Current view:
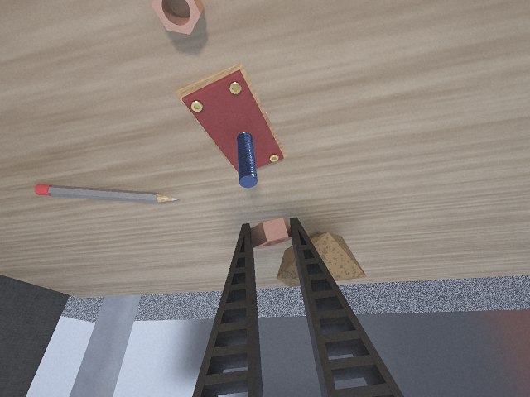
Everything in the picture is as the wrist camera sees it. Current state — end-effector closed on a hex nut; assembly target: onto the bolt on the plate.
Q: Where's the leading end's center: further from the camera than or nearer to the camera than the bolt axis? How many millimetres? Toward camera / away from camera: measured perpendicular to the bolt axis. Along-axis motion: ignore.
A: 3.2 mm nearer
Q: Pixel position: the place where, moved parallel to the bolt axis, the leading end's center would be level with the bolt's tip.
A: (262, 176)
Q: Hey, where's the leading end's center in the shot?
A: (268, 224)
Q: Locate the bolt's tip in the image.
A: (248, 182)
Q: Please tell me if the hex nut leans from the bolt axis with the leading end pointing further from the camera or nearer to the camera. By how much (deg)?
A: 18° nearer
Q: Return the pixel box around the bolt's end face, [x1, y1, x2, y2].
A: [239, 176, 257, 188]
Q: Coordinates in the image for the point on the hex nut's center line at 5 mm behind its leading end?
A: (271, 235)
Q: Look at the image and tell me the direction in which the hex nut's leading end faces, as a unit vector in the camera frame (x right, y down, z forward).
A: [-0.26, -0.91, 0.31]
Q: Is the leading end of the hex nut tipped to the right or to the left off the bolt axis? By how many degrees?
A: 9° left
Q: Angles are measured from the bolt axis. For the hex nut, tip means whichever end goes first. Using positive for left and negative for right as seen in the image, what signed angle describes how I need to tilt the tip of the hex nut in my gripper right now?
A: -9°
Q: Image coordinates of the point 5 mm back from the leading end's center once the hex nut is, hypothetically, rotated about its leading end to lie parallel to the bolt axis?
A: (270, 234)
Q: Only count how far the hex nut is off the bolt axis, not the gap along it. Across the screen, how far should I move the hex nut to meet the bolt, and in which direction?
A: 7.9 mm to the left
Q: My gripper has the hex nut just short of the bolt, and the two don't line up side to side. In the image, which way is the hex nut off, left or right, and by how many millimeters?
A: Right, 7.9 mm
